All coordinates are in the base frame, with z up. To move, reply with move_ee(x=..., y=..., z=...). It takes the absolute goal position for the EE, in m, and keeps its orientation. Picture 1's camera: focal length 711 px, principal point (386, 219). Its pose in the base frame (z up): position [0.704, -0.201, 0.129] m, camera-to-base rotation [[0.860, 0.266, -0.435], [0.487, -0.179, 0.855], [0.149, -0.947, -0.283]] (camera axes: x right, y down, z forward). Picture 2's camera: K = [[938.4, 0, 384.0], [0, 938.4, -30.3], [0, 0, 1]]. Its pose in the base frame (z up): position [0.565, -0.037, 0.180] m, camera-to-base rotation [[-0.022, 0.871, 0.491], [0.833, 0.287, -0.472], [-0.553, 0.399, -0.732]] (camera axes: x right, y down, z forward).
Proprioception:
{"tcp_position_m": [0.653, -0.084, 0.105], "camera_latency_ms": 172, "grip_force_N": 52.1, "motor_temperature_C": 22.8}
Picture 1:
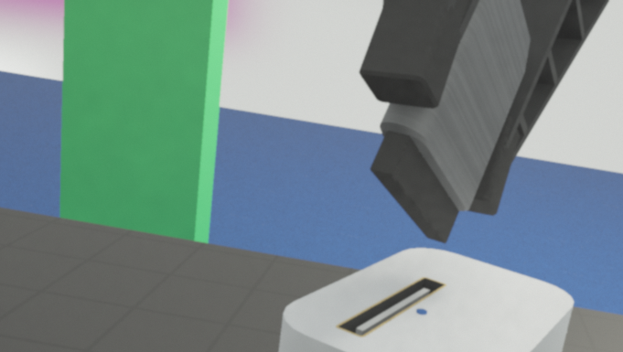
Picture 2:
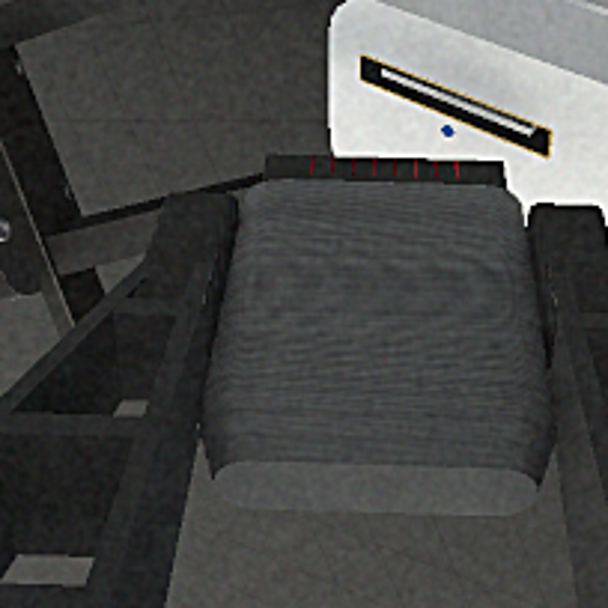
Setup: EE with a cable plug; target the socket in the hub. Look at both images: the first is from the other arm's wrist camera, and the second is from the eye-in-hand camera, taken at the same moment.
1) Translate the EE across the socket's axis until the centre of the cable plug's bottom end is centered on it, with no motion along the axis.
move_ee(x=0.653, y=-0.084, z=0.105)
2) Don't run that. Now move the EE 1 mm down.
move_ee(x=0.653, y=-0.084, z=0.104)
